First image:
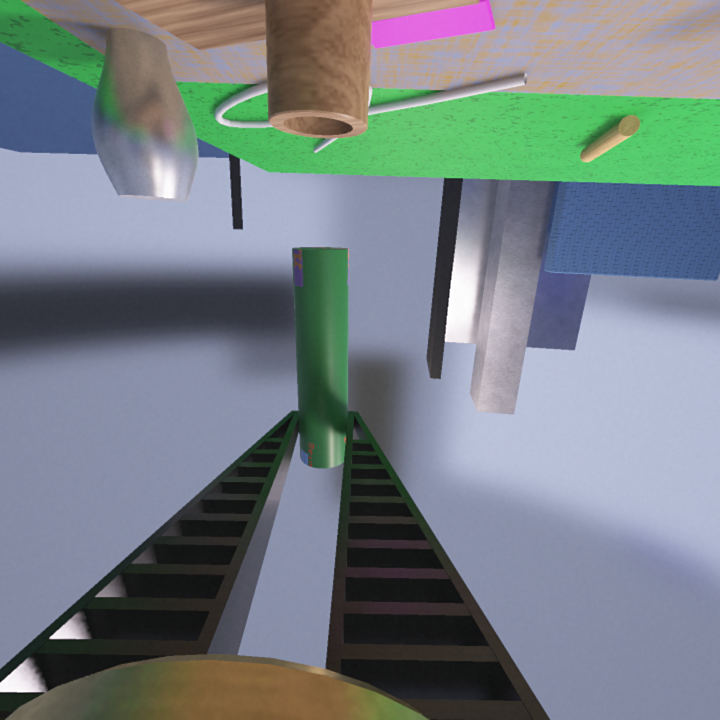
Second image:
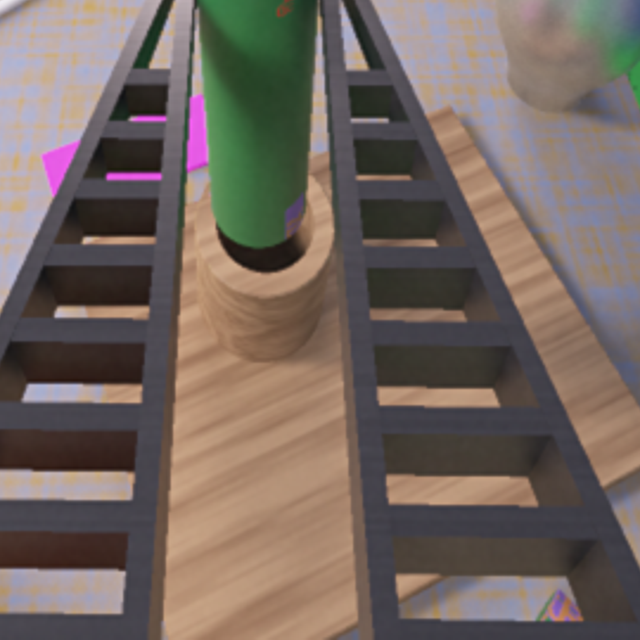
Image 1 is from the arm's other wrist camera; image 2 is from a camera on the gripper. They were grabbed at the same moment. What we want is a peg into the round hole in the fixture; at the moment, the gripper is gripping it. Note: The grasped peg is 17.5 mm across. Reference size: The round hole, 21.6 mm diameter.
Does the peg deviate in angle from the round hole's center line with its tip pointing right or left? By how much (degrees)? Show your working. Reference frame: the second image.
Tip at (258, 198)
50 mm back along its center line: (258, 29)
If it were straight, that would be at (266, 36)
The difference has a component of 9.4 px left
At about 6.77 px/mm, that's 9.4 / 6.77 = 1.4 mm
Its rear end leans asin(1.4 / 50) = 2° that way, so its tip points right
So: 2 degrees right
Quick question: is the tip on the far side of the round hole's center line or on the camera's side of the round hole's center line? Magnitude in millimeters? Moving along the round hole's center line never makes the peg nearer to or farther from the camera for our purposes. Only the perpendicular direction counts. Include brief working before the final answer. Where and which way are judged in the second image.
The second image: tip at (258, 198), round hole at (265, 221)
The first image: tip at (320, 248), round hole at (318, 126)
Let g be the gap along the axis, d the offset away from the second image's camera, and s the offset to the right in the second image
s ≈ -1.5 mm
In the second image it looks 3.7 mm out along the axis: 0.42 g + 0.91 d + 0.01 s = 3.7
In the first image it looks 32.3 mm out along the axis: 0.97 g + 0.22 d + 0.01 s = 32.3
Solving: g = 36.2 mm, d = -12.6 mm
So: 12.6 mm to the camera's side
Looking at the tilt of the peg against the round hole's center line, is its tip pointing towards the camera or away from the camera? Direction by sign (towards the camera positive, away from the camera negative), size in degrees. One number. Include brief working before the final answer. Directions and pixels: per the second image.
Tip at (258, 198)
50 mm back along its center line: (258, 29)
If it were straight, that would be at (266, 36)
The difference has a component of 6.1 px away from the camera
At about 5.73 px/mm, that's 6.1 / 5.73 = 1.1 mm
Its rear end leans asin(1.1 / 50) = 1° that way, so its tip points towards the camera
So: 1
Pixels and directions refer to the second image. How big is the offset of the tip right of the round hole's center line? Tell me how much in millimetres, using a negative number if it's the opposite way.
-1.5
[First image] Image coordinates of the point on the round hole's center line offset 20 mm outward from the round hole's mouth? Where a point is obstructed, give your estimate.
(317, 196)
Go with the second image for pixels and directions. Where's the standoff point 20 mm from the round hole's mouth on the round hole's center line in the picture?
(267, 176)
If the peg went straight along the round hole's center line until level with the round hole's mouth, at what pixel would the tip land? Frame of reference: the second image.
(254, 281)
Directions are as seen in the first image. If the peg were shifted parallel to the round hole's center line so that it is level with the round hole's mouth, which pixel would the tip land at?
(322, 115)
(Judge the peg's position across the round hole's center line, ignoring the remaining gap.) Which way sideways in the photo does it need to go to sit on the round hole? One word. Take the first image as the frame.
left
